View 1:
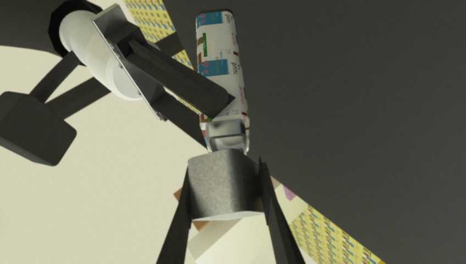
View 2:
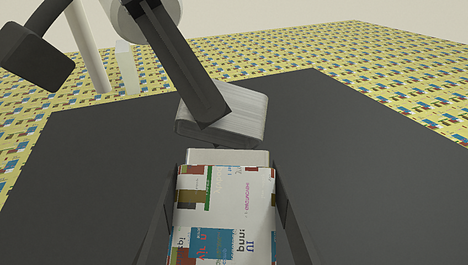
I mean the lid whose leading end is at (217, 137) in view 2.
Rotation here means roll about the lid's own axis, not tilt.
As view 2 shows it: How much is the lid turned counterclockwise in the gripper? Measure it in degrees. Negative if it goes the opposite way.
-22

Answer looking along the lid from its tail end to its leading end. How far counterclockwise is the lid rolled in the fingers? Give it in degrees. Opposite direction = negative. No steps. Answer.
22

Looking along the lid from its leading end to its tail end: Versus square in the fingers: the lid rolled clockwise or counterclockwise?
Clockwise

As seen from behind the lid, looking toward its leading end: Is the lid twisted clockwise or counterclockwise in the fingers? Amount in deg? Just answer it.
Counterclockwise, 22°
